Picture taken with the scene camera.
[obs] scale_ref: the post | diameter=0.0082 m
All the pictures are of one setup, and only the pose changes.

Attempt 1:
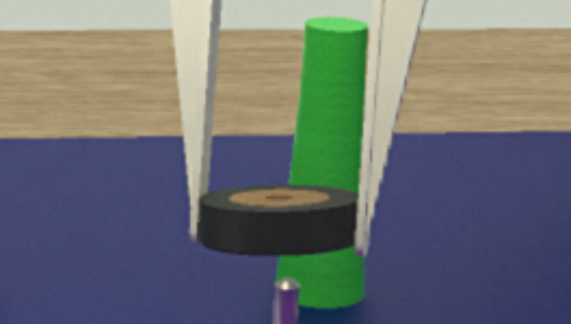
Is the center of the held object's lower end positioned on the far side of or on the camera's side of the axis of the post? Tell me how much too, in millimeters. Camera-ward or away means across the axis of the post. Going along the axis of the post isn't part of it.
camera's side, 4 mm

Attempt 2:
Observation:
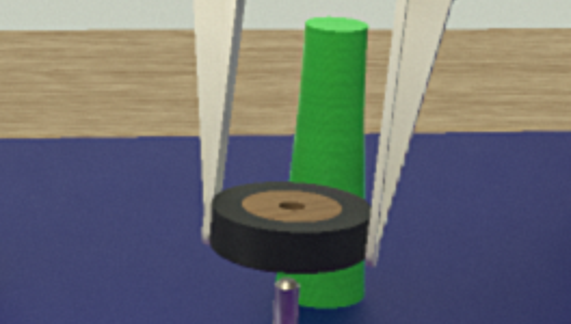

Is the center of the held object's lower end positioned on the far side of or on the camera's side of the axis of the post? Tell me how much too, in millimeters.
0 mm

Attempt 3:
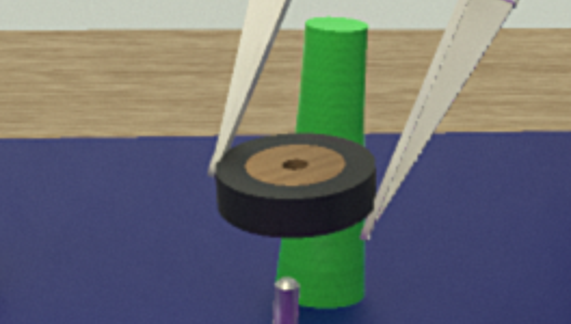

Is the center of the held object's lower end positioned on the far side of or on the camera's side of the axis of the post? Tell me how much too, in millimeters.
far side, 9 mm

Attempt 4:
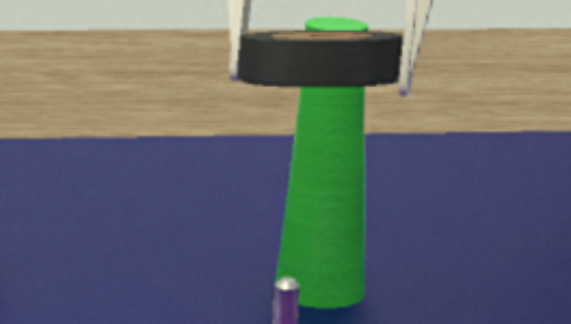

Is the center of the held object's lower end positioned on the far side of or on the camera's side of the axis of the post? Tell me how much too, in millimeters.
far side, 4 mm

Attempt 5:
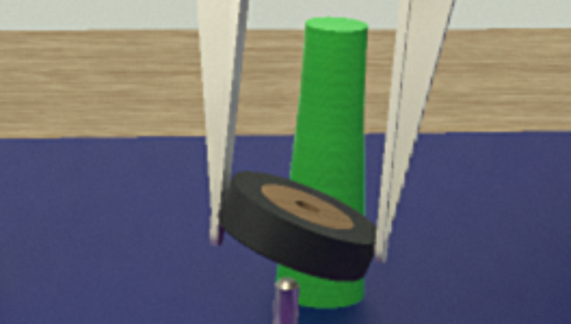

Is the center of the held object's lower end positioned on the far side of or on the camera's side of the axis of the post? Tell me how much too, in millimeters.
far side, 1 mm

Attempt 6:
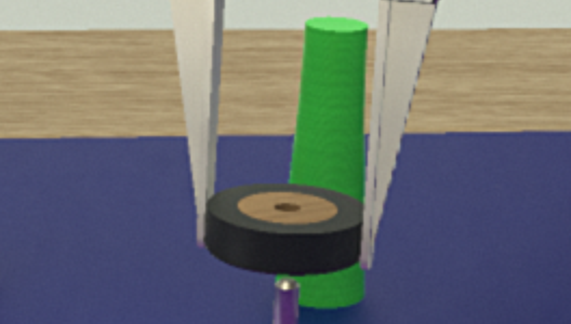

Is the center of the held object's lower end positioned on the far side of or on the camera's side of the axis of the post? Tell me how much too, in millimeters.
0 mm

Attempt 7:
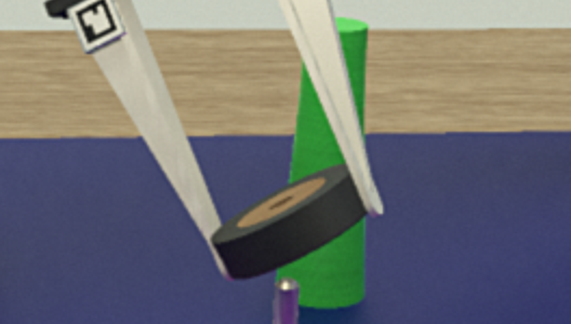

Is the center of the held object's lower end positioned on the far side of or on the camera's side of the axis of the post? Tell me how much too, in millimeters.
camera's side, 1 mm

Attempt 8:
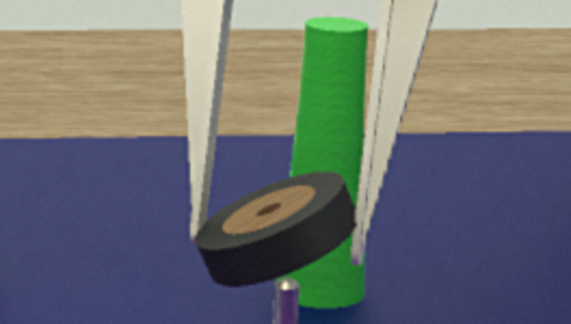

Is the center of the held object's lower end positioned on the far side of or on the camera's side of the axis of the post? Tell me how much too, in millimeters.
0 mm
